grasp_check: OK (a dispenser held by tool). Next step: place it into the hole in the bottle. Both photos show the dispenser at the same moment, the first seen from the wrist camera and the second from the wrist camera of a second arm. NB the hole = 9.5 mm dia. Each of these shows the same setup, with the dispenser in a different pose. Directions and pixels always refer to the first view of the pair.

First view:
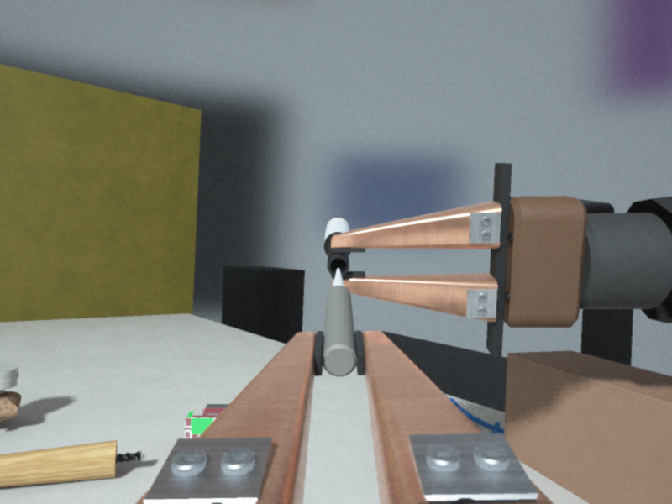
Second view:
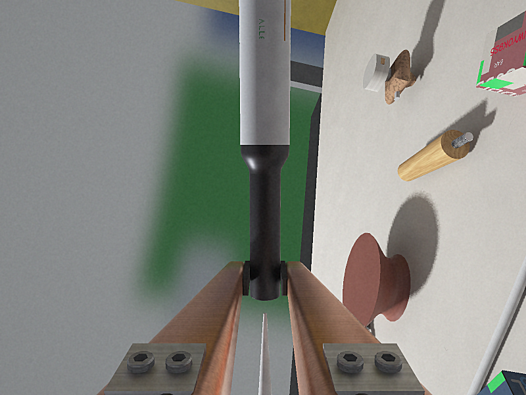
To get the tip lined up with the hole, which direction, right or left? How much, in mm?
0 mm

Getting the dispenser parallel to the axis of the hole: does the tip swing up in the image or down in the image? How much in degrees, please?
0°

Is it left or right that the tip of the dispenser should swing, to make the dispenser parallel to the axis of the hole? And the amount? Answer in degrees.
0°

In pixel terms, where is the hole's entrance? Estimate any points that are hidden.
[338, 266]

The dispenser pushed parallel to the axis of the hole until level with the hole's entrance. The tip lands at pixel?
[338, 266]

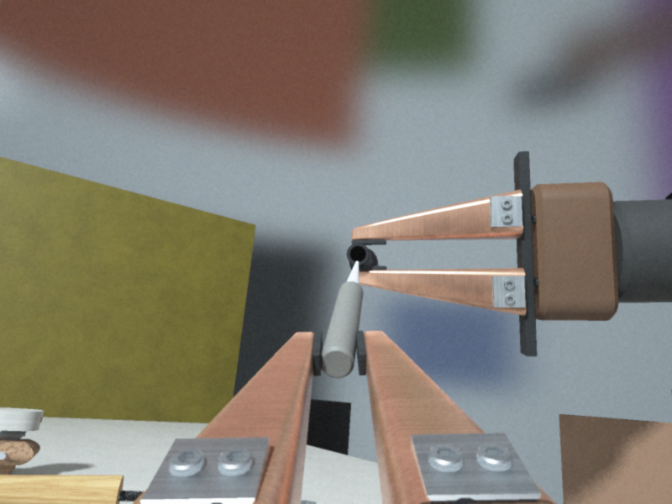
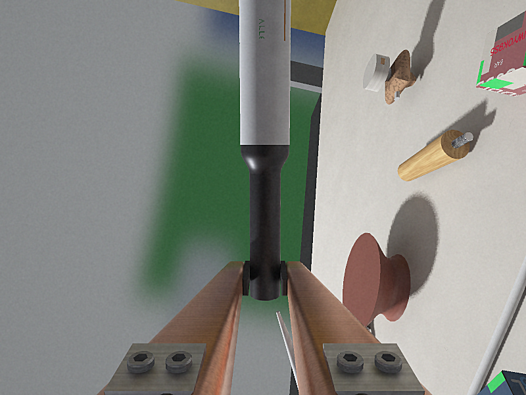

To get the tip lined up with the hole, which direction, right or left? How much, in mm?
0 mm

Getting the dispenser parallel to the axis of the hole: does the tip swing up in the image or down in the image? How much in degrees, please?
Down, 19°

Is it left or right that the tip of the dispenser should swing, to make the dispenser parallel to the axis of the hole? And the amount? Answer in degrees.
0°

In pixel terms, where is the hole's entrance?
[357, 253]

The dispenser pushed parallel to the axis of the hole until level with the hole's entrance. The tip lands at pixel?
[358, 263]

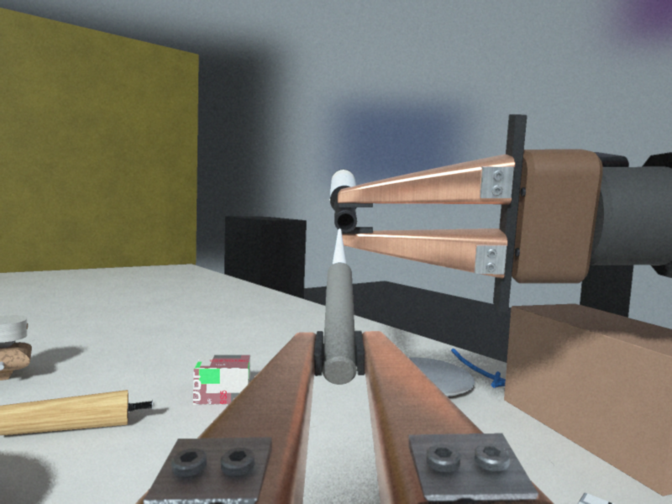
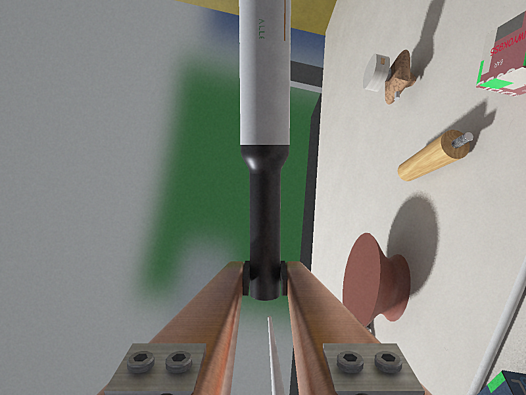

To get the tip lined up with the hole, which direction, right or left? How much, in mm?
Right, 3 mm

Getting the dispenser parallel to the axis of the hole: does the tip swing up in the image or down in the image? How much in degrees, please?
Down, 6°

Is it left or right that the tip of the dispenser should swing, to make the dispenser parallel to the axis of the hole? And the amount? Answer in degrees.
0°

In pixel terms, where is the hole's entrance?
[345, 221]

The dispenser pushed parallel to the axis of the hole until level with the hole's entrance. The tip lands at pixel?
[339, 225]

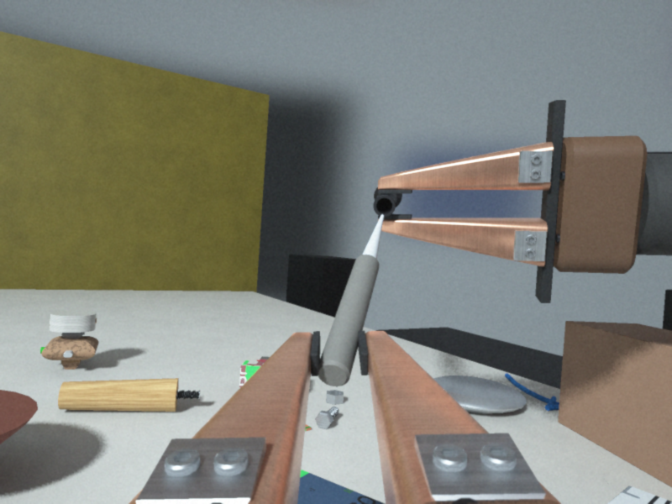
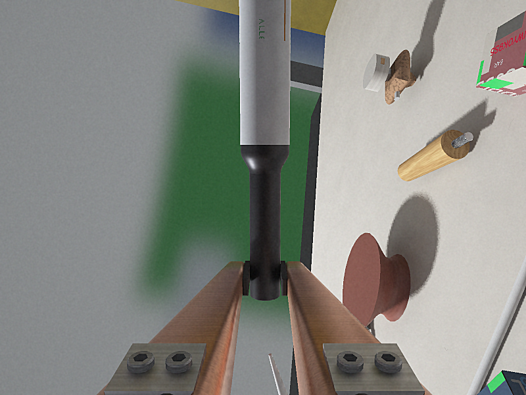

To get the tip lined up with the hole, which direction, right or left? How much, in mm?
0 mm

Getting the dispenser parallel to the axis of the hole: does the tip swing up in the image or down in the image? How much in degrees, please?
Down, 16°

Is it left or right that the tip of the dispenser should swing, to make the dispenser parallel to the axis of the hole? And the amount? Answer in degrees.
Left, 5°

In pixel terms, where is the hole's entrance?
[384, 205]

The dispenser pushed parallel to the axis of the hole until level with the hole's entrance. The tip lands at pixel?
[384, 209]

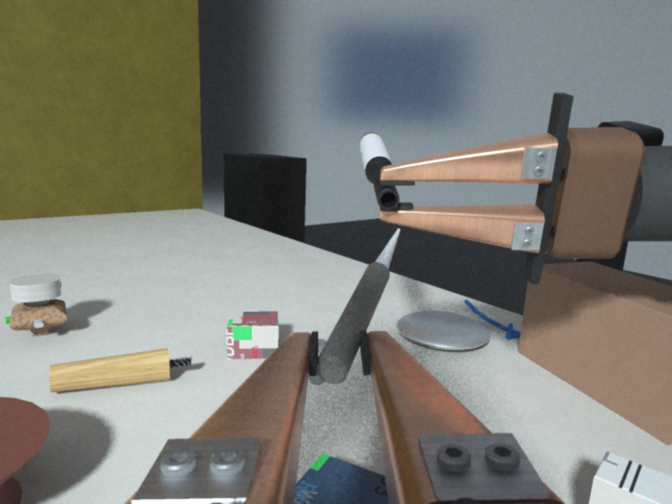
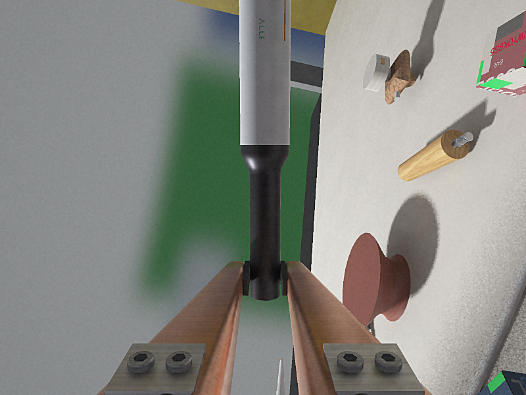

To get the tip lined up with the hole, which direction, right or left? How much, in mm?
Left, 1 mm

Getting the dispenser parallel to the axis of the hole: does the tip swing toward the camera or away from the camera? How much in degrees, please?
Toward, 6°

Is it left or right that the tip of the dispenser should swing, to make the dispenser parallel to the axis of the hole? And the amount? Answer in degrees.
Left, 16°

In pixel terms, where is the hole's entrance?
[388, 199]

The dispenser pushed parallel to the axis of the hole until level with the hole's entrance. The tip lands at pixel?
[393, 211]
